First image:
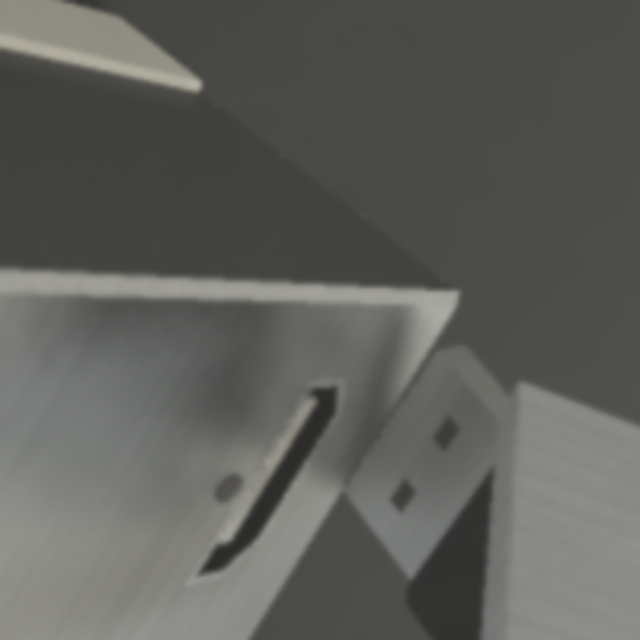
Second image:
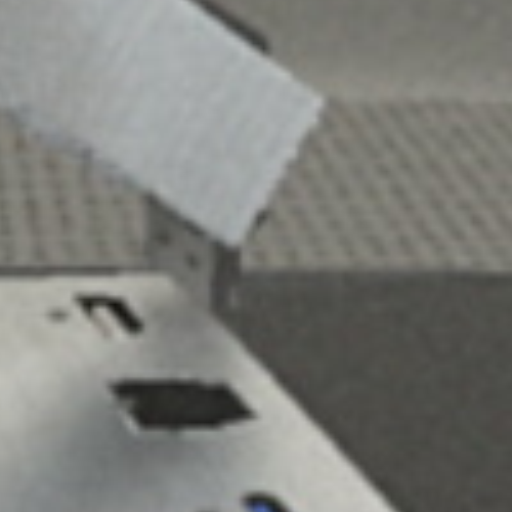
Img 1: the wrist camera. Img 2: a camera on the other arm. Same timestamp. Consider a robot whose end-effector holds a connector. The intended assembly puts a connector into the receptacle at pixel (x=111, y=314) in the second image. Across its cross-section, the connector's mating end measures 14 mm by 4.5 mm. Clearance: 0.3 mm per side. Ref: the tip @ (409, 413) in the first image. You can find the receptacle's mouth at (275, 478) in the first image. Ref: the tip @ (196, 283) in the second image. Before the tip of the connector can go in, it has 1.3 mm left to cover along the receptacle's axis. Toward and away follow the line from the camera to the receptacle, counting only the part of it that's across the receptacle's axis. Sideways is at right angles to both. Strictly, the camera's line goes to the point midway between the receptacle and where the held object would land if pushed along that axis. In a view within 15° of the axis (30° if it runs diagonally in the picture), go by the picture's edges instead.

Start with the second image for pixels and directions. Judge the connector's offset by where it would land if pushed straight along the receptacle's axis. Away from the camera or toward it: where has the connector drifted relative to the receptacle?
Away from it
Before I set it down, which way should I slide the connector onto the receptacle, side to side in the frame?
Left
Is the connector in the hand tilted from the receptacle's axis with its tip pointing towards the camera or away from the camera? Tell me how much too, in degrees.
Away, 10°
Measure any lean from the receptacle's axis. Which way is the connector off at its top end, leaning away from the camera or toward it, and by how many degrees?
Toward the camera, 10°
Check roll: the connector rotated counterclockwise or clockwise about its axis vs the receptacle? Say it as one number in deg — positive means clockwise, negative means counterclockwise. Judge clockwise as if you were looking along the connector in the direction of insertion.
-14
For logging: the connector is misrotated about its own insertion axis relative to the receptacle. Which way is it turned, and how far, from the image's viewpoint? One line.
counterclockwise 14 degrees
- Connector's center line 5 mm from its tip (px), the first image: (452, 466)
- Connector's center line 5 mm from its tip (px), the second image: (196, 238)
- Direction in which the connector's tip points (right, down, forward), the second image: [-0.04, 0.88, 0.48]
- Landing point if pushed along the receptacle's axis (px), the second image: (195, 295)
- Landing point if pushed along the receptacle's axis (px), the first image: (396, 402)
